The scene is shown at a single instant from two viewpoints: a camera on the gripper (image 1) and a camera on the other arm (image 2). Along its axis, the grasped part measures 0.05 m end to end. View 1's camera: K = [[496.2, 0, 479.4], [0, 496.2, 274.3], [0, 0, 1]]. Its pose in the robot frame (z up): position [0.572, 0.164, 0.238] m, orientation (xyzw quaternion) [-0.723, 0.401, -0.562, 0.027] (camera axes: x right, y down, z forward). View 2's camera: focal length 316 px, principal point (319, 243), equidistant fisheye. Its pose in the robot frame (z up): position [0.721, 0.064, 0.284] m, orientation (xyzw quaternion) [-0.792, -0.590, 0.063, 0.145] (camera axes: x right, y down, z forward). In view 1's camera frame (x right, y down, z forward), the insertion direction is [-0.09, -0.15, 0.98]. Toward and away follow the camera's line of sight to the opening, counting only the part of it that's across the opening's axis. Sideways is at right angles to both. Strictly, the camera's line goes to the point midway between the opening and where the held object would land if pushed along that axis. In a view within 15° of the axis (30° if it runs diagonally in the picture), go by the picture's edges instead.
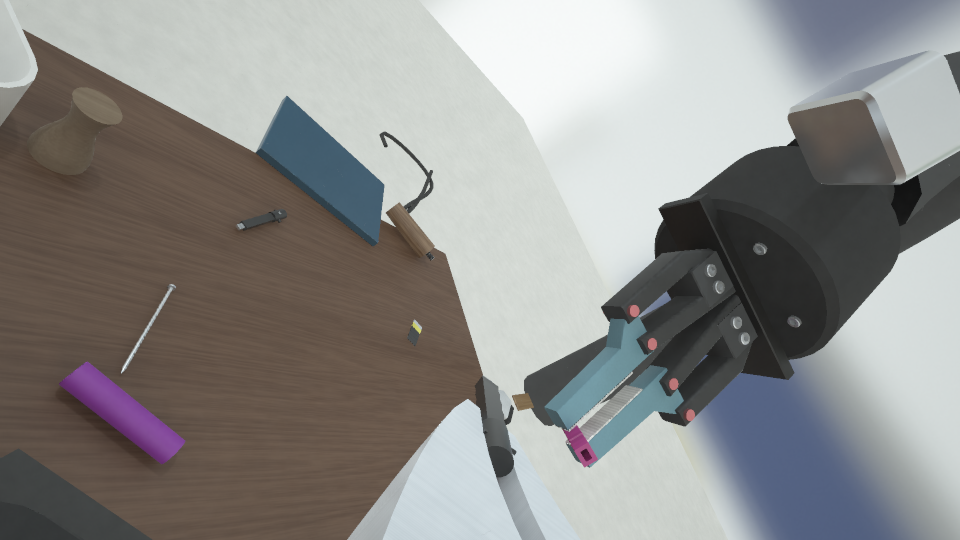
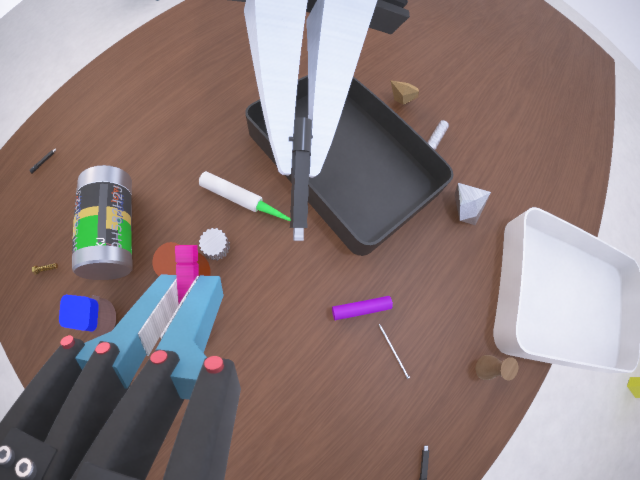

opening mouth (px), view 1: (586, 455)
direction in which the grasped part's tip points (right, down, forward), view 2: [-0.03, 1.00, 0.02]
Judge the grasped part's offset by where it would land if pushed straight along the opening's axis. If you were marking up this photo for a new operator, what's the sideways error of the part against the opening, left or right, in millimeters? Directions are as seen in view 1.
Left, 19.1 mm
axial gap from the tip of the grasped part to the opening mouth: 0.8 mm
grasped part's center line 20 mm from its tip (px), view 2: (299, 190)
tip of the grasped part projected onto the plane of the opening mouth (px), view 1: (485, 379)
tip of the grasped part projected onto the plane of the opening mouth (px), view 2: (298, 242)
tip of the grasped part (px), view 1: (485, 380)
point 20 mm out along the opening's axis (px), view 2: (186, 191)
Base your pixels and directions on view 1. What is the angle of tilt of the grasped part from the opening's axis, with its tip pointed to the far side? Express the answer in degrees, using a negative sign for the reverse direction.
2
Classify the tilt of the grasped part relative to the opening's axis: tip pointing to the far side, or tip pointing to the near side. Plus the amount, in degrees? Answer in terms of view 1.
2 degrees to the far side
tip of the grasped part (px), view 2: (298, 240)
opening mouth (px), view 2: (186, 245)
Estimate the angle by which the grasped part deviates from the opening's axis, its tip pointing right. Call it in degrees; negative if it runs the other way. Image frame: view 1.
3
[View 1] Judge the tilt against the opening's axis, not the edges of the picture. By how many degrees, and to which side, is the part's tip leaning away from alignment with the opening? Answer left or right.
3 degrees, right
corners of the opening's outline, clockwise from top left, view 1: (580, 451), (586, 448), (592, 458), (586, 462)
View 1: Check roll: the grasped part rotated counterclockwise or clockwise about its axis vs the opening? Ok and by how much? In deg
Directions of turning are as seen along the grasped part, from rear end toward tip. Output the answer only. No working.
24 degrees counterclockwise
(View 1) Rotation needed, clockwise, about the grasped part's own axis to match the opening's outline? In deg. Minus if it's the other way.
24
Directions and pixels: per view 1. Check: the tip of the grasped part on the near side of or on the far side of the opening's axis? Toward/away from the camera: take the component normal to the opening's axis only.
near side
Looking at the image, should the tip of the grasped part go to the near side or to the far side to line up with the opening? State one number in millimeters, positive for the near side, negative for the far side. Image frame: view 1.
-38.8
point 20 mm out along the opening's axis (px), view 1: (607, 490)
